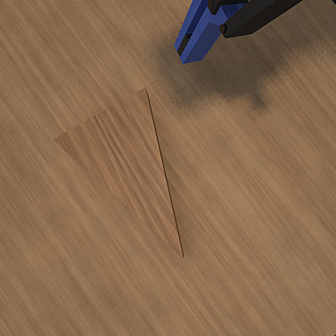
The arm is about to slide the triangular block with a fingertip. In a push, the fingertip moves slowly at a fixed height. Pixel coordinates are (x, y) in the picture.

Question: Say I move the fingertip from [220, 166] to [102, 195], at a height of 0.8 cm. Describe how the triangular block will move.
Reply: It slides, and turns clockwise by about 50° (seen from above).
